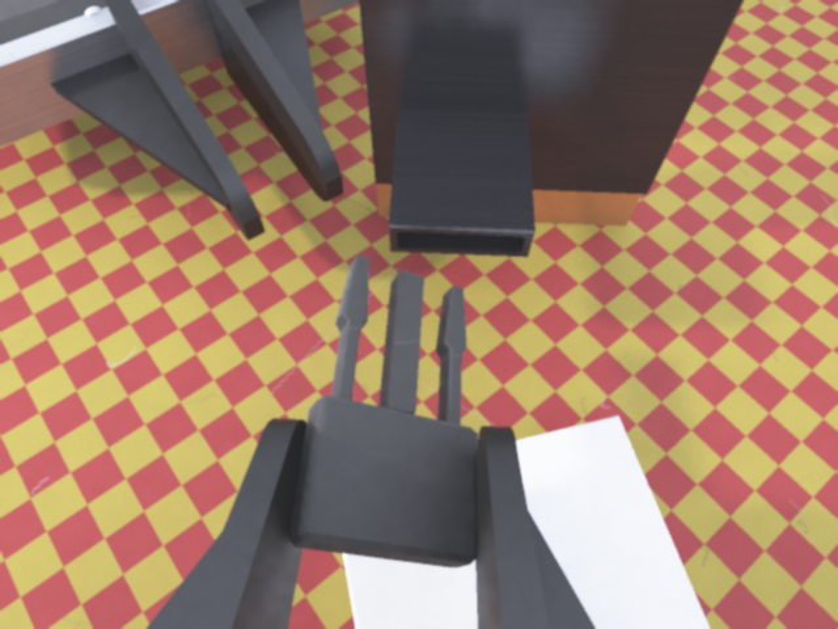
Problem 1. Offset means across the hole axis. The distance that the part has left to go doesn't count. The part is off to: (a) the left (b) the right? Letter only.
a
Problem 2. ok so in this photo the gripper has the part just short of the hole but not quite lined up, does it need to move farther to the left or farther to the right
farther to the right
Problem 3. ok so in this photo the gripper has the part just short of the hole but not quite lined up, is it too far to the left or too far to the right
too far to the left
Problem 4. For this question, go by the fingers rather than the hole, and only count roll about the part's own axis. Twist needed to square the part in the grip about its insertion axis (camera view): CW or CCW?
CCW
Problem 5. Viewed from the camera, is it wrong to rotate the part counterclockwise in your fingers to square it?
No
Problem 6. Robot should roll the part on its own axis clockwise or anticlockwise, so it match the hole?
anticlockwise
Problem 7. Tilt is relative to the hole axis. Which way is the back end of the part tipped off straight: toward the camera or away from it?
The back end is tipped toward the camera.
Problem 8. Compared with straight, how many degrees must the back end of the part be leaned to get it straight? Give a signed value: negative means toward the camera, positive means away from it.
+1.8°
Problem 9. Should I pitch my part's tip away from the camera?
No.
